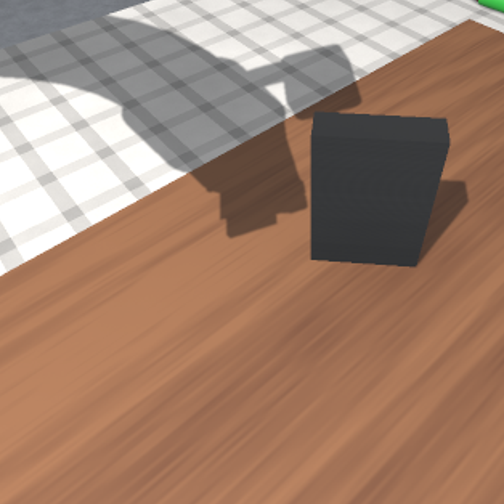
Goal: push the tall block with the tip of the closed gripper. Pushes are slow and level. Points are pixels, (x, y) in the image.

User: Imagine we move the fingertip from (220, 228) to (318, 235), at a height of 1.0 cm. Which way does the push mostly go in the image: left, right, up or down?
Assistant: right

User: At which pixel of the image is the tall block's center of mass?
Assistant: (370, 197)

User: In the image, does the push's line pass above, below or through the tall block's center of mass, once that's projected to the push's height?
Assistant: Through it

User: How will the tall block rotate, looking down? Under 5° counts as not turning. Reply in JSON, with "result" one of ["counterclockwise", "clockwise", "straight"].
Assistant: {"result": "straight"}
